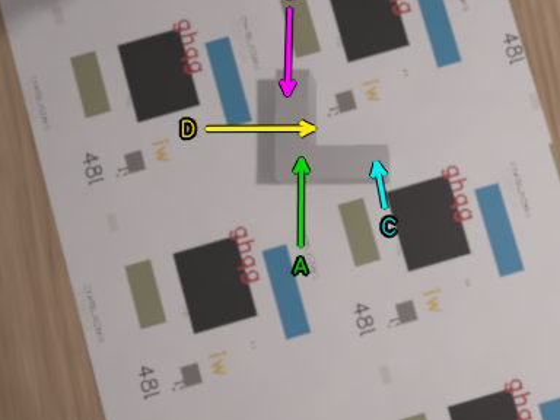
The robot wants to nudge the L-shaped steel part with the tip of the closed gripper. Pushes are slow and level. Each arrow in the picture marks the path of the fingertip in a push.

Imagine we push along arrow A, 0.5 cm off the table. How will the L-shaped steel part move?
It slides, and turns clockwise by about 30° (seen from above).
